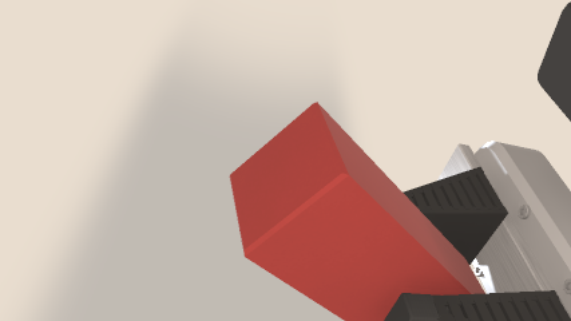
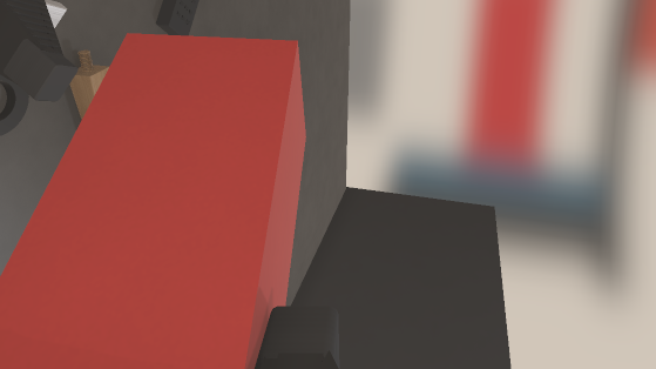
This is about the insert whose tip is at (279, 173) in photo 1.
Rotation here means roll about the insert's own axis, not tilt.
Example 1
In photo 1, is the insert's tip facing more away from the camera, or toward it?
toward
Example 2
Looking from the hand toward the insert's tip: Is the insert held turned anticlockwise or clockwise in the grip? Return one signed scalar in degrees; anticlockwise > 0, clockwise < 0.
-3
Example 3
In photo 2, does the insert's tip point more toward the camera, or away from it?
away
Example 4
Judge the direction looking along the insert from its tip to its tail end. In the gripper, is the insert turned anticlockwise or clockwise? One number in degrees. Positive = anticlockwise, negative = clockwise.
3
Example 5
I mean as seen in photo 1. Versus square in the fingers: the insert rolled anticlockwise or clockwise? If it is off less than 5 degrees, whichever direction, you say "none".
none
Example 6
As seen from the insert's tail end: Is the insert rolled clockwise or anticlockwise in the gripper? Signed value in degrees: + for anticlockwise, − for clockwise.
-3
